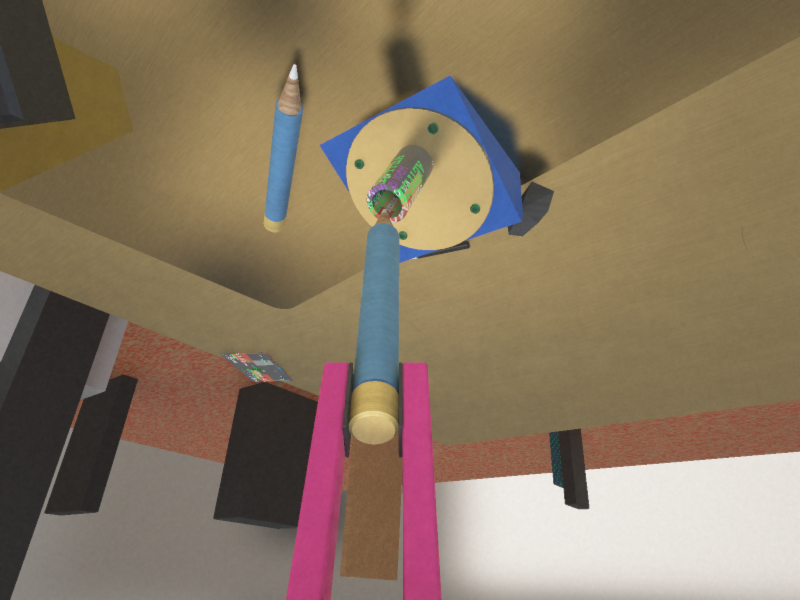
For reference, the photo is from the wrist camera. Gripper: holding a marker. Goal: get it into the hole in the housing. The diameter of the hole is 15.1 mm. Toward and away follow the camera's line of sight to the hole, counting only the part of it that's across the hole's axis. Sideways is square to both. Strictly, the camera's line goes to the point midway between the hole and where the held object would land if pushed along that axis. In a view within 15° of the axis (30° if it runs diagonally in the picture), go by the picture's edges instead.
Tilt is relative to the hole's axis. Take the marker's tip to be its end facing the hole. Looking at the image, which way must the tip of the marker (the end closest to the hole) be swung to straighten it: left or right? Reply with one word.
right
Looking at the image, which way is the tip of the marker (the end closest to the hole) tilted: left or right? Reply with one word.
left
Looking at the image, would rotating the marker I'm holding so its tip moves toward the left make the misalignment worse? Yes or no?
Yes
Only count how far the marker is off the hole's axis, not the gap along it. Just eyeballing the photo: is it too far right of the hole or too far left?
It's too far right.
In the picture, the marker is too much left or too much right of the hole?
Too much right
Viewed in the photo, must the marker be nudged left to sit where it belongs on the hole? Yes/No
Yes
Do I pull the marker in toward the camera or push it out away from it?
Pull it in toward the camera, 1.2 mm.
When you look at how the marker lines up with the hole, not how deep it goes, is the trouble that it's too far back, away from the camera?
Yes
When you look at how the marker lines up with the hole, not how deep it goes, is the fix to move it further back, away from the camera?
No
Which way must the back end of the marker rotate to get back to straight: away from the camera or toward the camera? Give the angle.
Away from the camera, 11.1°
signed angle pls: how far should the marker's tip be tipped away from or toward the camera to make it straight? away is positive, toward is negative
-11.1°
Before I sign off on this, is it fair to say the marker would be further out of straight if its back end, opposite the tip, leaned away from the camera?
No
